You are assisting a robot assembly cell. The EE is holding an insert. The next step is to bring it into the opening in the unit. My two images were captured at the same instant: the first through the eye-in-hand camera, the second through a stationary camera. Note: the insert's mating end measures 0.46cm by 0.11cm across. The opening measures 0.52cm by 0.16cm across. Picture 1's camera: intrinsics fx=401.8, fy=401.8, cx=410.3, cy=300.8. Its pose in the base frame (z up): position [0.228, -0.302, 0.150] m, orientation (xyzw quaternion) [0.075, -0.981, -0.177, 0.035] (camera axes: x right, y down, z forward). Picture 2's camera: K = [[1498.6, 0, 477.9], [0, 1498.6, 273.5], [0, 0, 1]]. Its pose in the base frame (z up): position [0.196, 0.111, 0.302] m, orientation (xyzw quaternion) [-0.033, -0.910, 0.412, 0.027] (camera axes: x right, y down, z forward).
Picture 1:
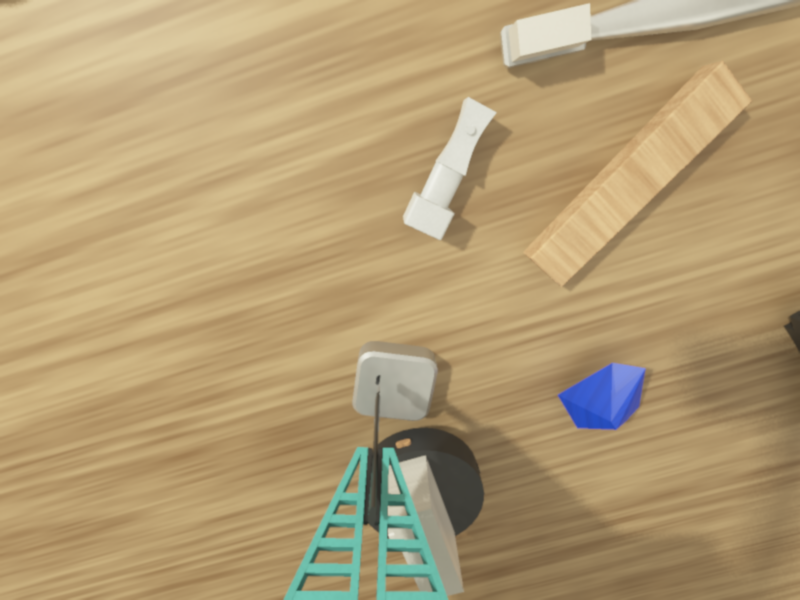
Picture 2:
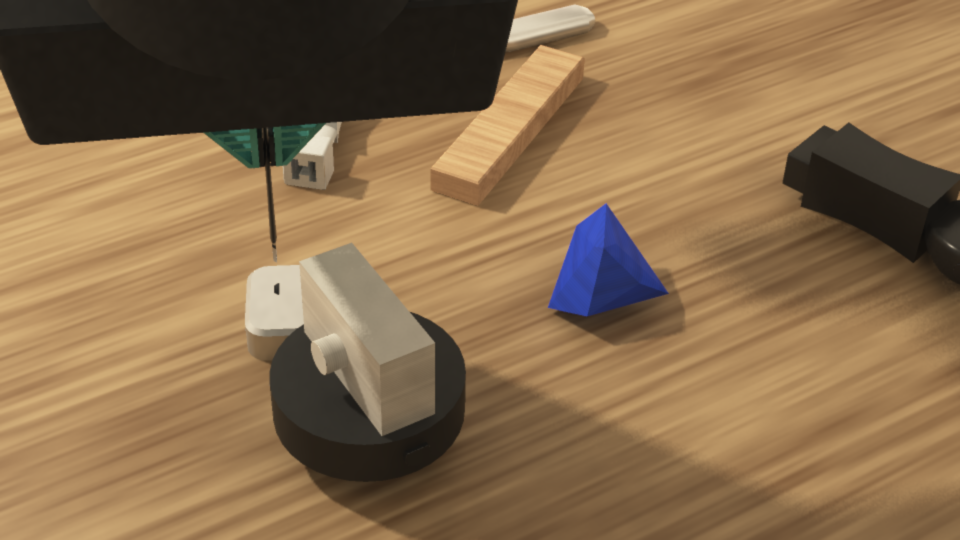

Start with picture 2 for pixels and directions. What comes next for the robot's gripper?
Twist the insert 3° clockwise, as seen from its tail end. Shift the insert 2.5 mm nearer to the camera. Then guide it straight in.

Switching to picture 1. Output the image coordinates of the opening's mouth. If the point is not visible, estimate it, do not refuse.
(377,380)

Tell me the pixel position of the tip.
(378,388)

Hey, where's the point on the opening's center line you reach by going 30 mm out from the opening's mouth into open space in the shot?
(374,429)

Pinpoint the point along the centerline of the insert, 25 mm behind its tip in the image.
(376,432)

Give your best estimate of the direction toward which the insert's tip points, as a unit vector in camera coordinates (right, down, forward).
[-0.05, -0.35, 0.94]

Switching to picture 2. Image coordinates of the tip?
(275,257)

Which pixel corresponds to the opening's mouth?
(276,288)

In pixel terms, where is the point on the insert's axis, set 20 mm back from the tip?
(270,202)

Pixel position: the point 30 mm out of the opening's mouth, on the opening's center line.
(269,208)

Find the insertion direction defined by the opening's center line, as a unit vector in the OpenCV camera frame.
[-0.02, 0.75, 0.66]

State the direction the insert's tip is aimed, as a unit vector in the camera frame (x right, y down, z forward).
[-0.03, 0.76, 0.65]

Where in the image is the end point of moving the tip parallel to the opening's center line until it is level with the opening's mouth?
(277,283)

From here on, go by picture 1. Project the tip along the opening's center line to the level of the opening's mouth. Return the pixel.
(379,374)
